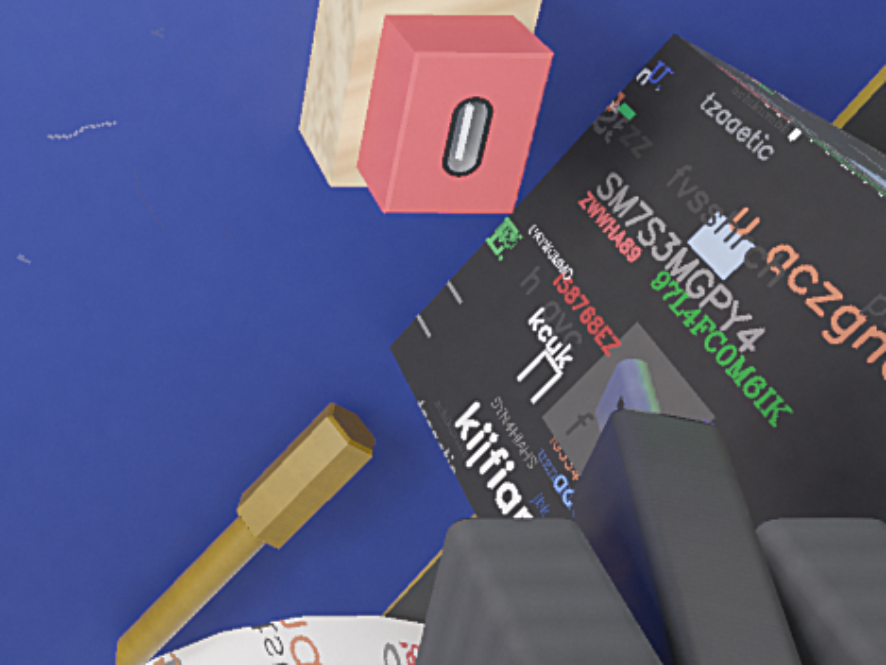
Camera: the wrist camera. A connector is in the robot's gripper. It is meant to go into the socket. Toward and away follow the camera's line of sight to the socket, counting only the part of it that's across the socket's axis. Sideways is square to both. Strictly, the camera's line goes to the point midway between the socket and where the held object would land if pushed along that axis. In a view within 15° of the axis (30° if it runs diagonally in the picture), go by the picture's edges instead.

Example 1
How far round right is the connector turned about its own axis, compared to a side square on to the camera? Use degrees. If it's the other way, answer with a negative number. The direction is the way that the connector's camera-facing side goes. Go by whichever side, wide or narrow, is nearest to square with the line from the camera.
24
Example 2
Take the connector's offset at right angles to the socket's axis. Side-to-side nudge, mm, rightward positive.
3 mm
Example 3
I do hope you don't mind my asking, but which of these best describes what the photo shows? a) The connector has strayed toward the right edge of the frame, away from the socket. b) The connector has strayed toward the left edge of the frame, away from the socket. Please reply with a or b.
b
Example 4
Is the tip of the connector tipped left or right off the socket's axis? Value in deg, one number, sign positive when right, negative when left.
18
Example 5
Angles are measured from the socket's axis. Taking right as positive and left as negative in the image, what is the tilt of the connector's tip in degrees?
18°
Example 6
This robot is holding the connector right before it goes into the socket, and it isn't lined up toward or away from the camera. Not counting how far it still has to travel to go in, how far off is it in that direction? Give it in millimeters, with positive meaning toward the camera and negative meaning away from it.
-3 mm
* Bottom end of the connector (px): (621, 388)
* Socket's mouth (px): (467, 137)
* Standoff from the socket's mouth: 32 mm
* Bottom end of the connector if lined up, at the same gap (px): (634, 349)
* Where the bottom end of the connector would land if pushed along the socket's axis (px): (459, 169)
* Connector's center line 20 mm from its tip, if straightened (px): (782, 605)
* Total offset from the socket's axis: 4 mm
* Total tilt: 18 degrees
